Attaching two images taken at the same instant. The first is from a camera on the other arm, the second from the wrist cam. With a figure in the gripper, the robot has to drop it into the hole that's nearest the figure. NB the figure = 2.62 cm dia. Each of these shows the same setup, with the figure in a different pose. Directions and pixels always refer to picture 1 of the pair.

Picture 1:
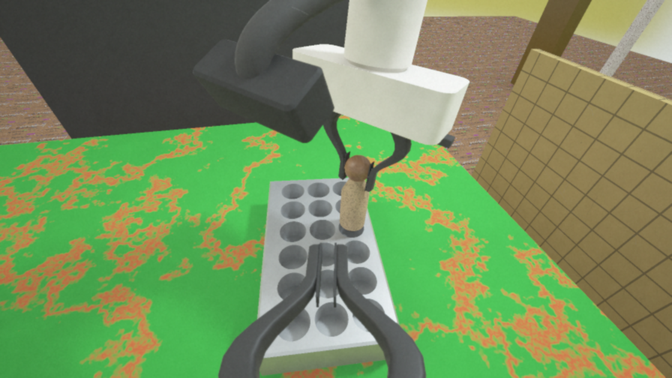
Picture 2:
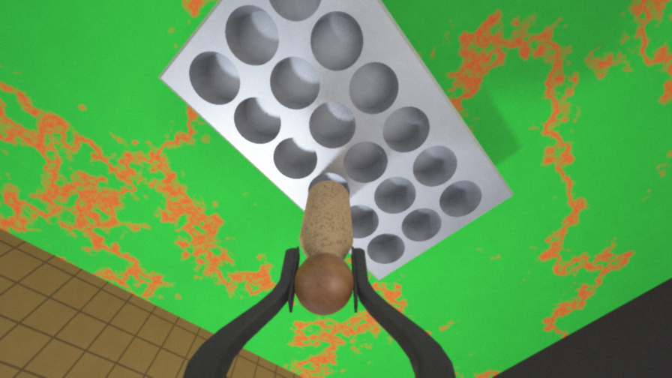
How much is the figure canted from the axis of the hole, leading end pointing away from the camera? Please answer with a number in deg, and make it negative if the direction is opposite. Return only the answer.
0

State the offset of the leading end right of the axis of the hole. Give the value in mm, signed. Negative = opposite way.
0

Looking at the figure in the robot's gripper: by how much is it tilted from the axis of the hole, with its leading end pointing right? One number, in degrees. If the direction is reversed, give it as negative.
0

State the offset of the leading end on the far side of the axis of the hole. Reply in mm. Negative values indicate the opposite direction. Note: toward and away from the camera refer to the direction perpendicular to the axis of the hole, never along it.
0
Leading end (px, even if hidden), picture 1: (352, 221)
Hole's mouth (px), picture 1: (351, 227)

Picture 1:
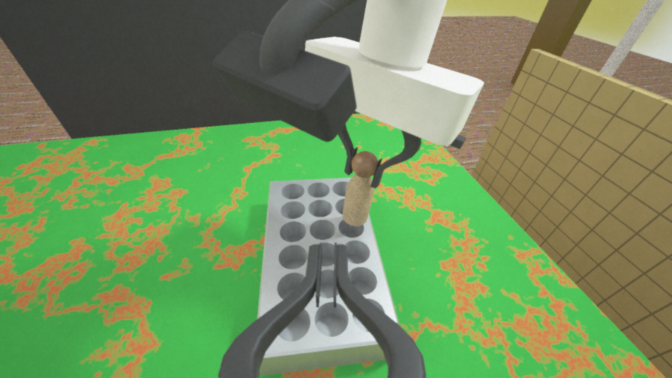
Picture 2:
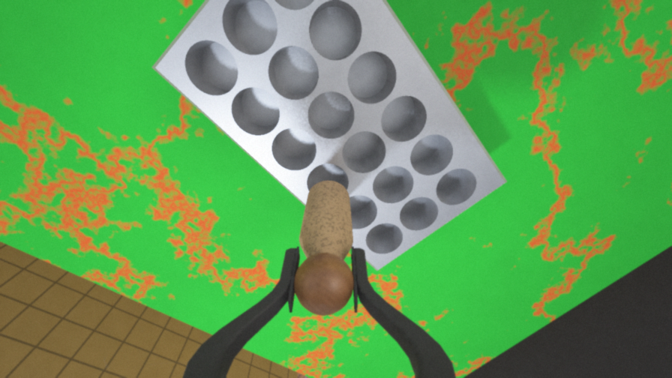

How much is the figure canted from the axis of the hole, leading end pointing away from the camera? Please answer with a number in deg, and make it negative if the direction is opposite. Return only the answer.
+1

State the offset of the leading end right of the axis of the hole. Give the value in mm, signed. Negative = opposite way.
+2

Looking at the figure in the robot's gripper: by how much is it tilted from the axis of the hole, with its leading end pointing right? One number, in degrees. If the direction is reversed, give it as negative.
-3

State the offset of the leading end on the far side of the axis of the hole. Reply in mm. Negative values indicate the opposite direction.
+4
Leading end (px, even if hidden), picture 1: (354, 216)
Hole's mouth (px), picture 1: (351, 227)

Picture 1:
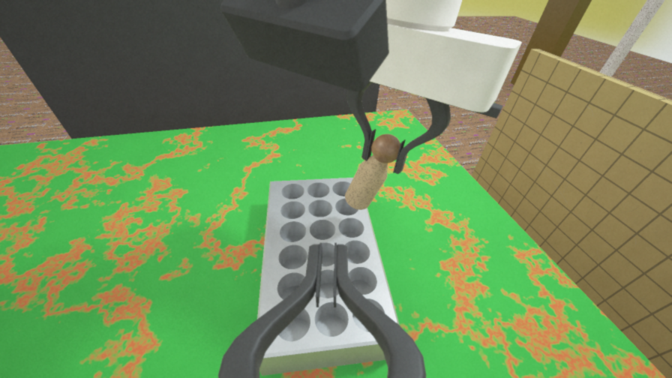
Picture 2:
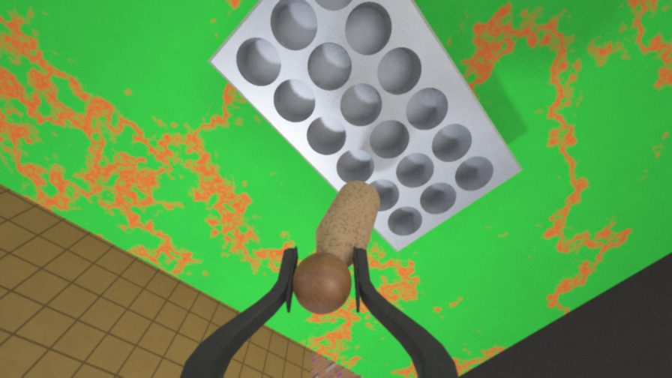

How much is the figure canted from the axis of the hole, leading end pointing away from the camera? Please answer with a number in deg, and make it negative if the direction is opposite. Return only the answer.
+7

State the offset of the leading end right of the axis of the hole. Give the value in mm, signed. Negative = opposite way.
+3

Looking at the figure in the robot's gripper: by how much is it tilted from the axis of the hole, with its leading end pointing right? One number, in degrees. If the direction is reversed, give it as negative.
-15

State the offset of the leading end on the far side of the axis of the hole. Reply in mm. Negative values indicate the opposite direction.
+6
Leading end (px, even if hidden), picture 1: (357, 199)
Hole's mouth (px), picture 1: (351, 227)

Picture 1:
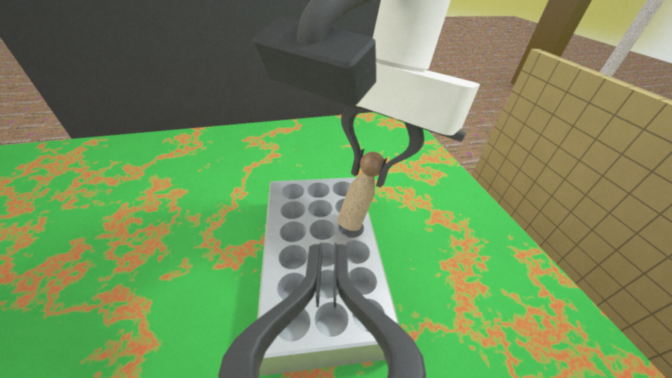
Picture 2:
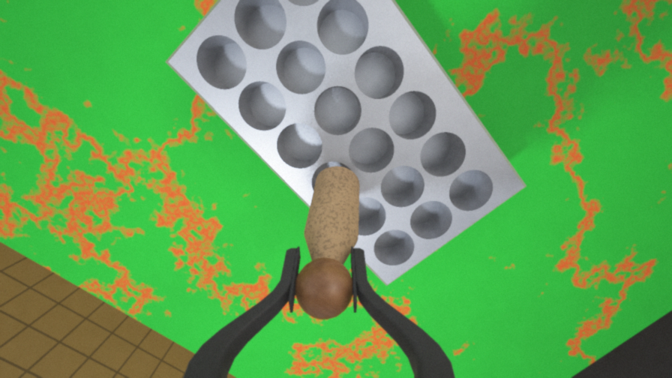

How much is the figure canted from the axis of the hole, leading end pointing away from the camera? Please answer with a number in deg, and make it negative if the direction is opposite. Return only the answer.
-15

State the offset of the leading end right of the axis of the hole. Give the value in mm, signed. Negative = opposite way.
-3

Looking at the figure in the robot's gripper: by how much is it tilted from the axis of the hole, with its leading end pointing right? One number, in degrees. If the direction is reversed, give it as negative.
-13
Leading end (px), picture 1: (349, 222)
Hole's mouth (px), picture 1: (351, 227)

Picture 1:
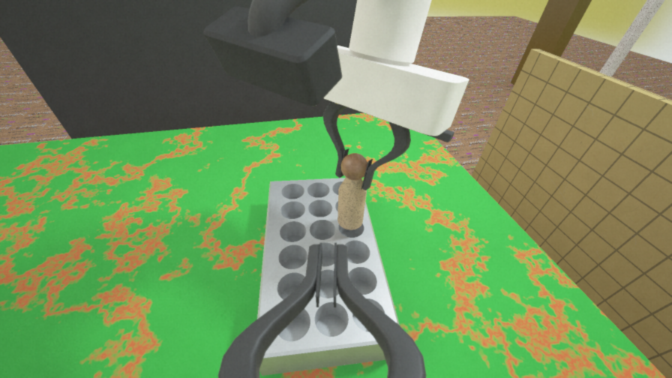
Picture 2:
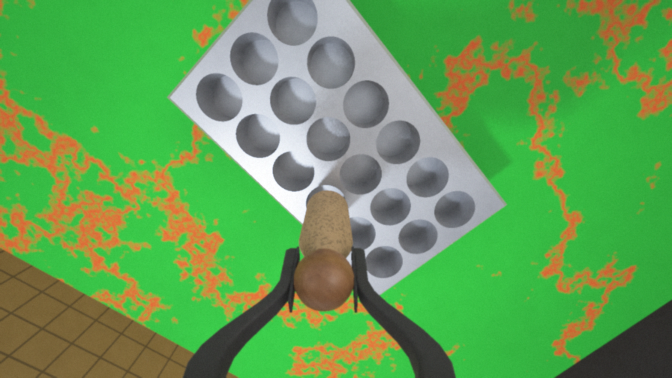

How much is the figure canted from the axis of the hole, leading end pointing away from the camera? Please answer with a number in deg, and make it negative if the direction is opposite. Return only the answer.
0

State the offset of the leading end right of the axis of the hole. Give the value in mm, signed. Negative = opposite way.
-2

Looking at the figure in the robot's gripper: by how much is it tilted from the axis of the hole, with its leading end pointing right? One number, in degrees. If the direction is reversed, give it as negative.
+1

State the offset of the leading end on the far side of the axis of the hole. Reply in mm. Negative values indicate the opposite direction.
-1
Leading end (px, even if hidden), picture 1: (350, 220)
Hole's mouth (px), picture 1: (351, 227)
